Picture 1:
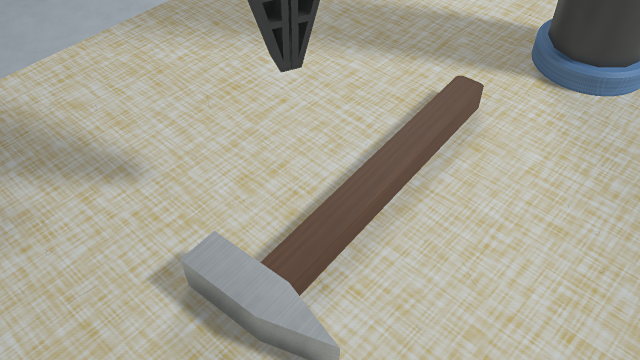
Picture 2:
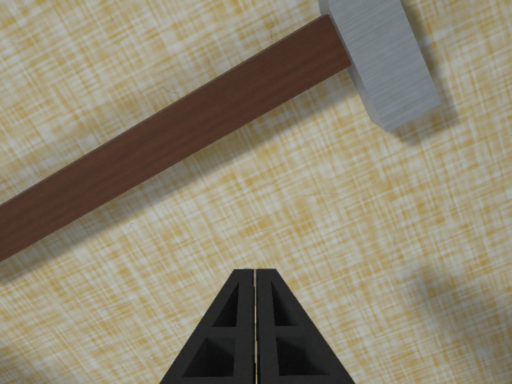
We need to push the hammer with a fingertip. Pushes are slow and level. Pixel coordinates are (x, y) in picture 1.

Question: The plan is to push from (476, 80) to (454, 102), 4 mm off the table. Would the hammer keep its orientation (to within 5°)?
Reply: Yes.
